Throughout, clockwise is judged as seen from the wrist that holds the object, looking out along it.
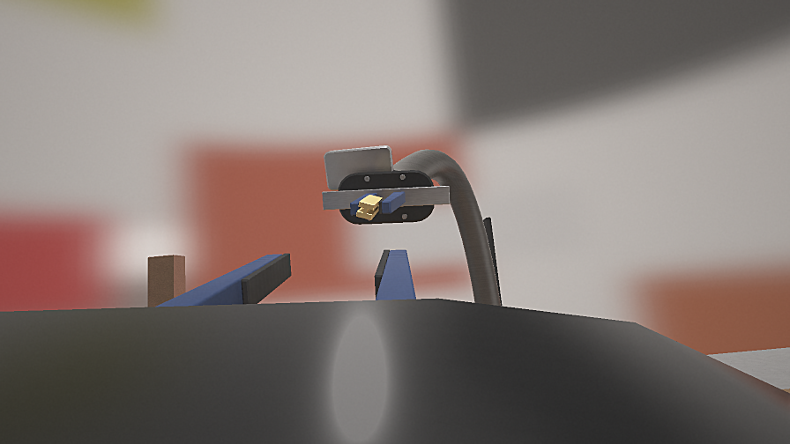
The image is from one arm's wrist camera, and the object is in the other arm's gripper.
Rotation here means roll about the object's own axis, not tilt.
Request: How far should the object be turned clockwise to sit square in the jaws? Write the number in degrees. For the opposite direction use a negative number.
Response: +17
